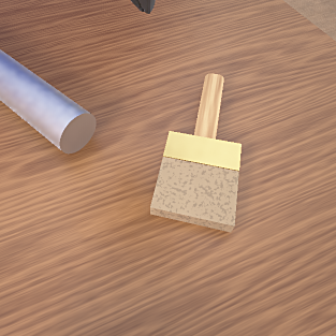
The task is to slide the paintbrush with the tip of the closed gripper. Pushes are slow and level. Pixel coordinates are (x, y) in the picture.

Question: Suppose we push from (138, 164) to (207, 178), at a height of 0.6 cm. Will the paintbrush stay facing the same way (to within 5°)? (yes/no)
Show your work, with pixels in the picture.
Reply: In the picture, it goes mostly right.
The center of mass is at (201, 152).
The push's line passes below the center of mass.
Pushing right, below the center of mass, turns it counterclockwise.
Answer: no
